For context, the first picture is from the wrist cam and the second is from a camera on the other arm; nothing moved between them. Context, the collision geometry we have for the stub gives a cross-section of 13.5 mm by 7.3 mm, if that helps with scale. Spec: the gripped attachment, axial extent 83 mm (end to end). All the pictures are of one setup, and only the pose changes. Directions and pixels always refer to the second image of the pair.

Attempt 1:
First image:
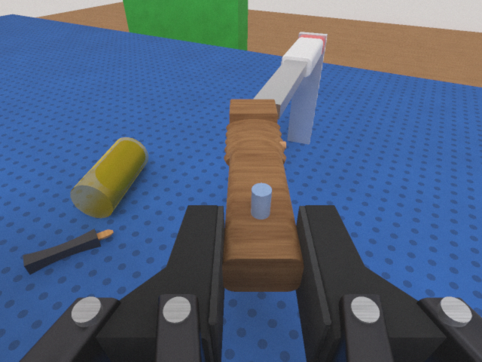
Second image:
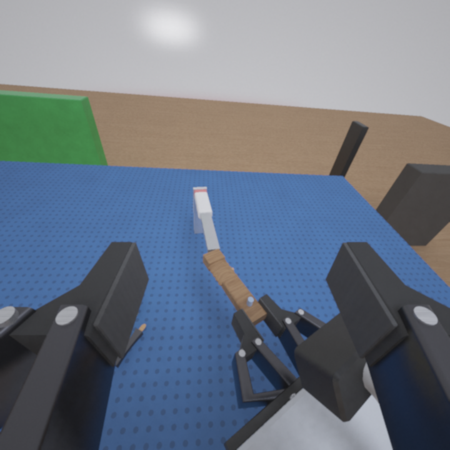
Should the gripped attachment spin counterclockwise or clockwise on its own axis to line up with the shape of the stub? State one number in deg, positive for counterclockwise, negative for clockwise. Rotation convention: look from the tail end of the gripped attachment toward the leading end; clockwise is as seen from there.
0
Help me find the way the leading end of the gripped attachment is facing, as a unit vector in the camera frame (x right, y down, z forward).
[-0.53, -0.60, 0.60]
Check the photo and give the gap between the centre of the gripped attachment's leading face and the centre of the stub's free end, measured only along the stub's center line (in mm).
5 mm

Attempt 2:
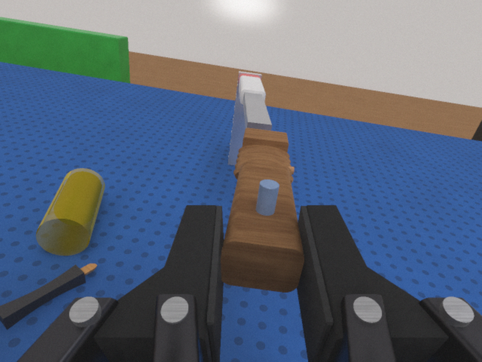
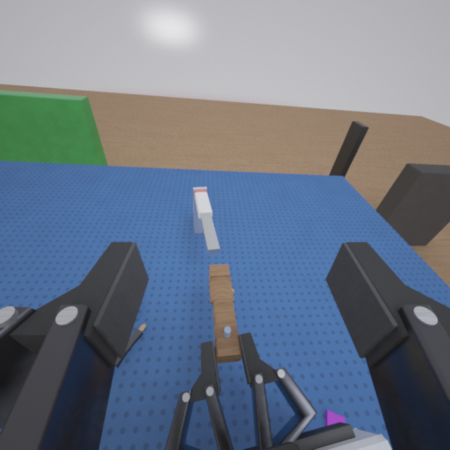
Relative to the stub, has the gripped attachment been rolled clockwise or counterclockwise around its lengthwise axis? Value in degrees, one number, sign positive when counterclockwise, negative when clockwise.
+1
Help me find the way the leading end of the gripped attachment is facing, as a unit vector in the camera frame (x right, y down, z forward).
[-0.11, -0.63, 0.77]
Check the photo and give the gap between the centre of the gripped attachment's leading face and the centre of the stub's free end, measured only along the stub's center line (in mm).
26 mm
